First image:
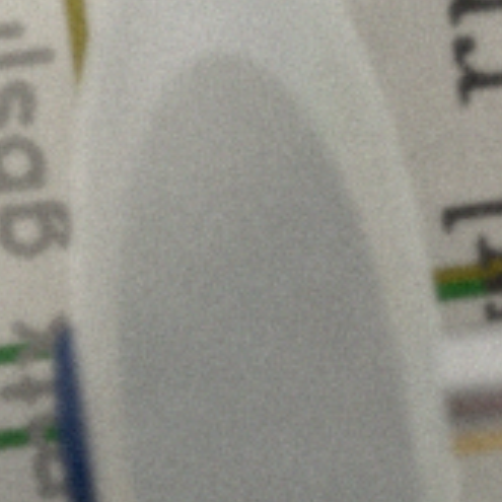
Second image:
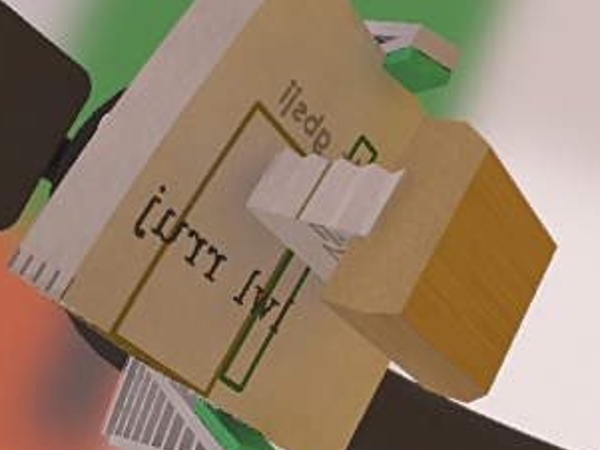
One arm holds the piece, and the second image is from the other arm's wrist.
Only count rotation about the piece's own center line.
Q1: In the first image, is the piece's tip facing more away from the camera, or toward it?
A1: Away
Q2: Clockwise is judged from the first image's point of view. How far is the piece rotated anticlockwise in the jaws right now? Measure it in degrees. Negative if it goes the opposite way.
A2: 12
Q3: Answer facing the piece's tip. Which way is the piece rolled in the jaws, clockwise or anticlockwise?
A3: Clockwise
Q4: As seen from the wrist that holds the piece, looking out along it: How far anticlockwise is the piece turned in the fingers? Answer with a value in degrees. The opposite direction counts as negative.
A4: 12
